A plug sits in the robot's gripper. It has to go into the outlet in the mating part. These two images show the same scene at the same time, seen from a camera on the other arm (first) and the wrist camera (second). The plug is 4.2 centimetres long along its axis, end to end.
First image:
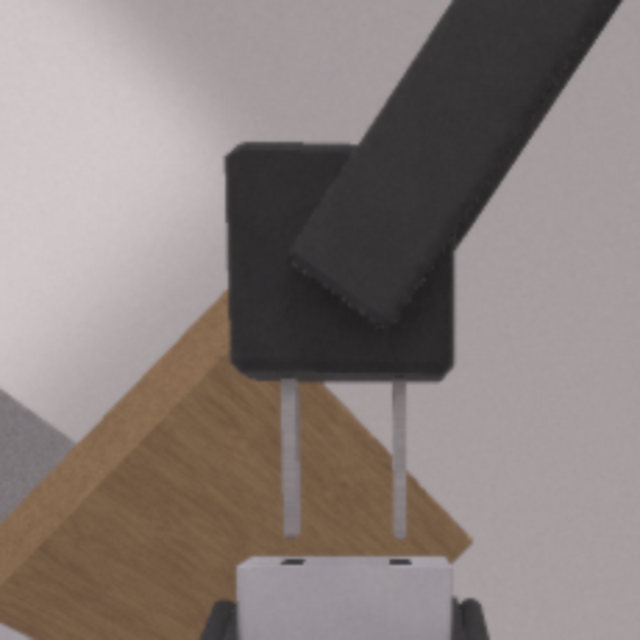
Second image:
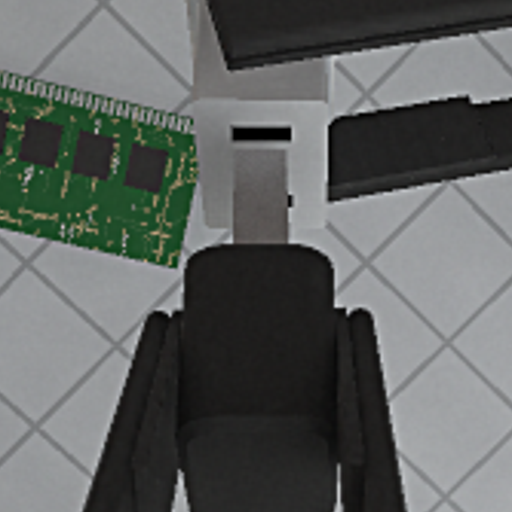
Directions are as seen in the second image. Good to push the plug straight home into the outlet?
Yes. It's lined up and straight, so guide it straight in.
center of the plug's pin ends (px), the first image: (346, 536)
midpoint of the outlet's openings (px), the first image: (346, 561)
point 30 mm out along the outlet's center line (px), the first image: (343, 302)
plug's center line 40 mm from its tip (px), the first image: (342, 183)
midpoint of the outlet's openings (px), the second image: (263, 168)
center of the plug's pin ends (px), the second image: (263, 186)
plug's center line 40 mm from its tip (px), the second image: (260, 465)
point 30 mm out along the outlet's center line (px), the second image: (261, 364)
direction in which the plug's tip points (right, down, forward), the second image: [-0.06, -0.83, 0.56]
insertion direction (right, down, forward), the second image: [-0.06, -0.83, 0.56]
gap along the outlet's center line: 0.30 cm
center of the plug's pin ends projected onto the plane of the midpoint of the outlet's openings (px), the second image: (263, 168)
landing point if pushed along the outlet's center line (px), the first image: (346, 561)
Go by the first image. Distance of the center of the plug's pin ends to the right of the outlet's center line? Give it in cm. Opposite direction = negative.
0.00
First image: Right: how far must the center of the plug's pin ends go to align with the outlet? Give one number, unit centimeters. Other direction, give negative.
0.00
